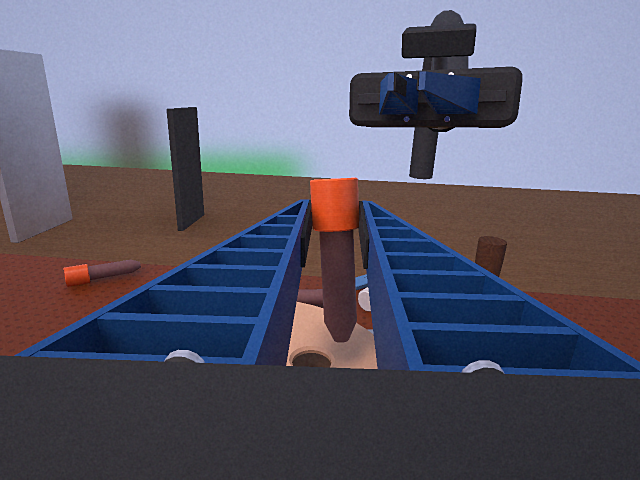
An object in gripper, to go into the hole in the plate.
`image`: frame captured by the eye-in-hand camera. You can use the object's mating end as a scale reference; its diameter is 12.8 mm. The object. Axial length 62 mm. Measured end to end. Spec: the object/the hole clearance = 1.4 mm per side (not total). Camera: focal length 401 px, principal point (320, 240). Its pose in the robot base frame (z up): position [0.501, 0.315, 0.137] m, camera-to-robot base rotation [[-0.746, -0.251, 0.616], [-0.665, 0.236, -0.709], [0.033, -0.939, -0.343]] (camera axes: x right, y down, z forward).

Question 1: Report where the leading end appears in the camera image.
(341, 339)

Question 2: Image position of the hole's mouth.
(311, 359)

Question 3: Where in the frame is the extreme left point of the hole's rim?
(292, 358)

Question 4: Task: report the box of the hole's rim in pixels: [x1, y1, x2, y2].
[292, 347, 331, 371]

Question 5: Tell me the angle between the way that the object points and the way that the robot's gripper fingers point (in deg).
103°

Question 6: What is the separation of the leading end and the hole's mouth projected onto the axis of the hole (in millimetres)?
9.7 mm

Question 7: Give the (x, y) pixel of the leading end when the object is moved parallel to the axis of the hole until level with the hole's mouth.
(340, 360)

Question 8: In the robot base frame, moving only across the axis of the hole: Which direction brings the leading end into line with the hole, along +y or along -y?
+y

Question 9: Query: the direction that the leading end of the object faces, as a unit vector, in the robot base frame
[-0.19, 0.09, -0.98]

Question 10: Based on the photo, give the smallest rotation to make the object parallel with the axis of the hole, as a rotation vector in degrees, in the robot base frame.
[-5, -11, 0]

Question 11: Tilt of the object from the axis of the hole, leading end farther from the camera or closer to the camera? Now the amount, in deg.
Closer, 11°

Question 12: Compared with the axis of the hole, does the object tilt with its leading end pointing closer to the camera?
Yes

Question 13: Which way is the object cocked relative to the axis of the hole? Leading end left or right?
Right

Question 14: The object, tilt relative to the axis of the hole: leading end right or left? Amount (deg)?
Right, 5°
